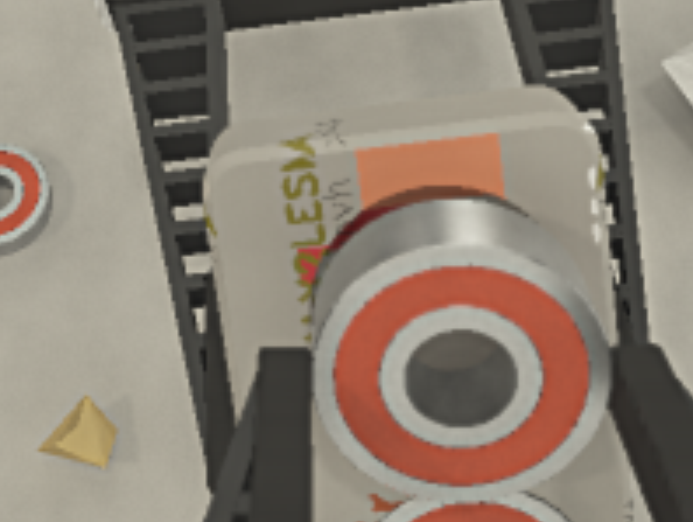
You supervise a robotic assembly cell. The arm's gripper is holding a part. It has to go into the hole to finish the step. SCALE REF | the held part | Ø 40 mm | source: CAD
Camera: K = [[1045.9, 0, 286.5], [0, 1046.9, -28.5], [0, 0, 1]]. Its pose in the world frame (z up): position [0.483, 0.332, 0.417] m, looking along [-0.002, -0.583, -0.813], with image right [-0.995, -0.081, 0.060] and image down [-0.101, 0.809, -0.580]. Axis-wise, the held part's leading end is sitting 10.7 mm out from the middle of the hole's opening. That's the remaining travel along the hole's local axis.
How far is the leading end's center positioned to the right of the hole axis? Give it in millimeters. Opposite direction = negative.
0.9
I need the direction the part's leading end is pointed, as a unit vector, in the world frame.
[-0.02, -0.78, -0.63]
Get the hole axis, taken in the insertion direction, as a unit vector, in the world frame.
[0.00, -0.71, -0.71]
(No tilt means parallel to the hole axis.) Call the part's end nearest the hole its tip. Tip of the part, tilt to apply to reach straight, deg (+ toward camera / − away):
-5°
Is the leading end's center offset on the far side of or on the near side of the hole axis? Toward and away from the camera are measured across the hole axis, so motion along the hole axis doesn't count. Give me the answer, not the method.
Near side
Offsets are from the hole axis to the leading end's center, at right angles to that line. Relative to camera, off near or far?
Near
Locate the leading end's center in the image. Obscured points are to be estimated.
(451, 324)
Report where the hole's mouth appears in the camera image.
(440, 310)
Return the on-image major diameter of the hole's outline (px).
264
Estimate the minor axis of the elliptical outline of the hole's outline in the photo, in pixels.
244
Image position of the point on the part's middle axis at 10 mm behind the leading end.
(458, 368)
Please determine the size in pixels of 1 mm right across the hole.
6.5
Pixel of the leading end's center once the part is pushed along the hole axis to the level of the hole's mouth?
(441, 290)
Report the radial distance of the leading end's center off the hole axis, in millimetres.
3.3
